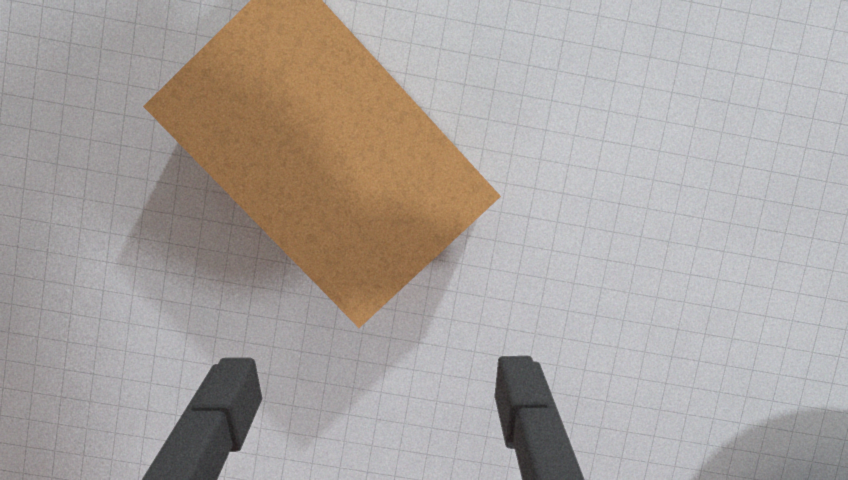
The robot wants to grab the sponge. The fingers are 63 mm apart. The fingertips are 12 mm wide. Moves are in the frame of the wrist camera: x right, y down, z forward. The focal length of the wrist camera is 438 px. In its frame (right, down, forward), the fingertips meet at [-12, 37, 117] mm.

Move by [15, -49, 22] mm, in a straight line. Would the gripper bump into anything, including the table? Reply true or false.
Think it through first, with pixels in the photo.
Path of the gripper's tip: [378, 378] to [434, 202]
Height above the table: 49 mm to 24 mm
After 45 mm, a finger hits the sponge at [320, 251].
Answer: true
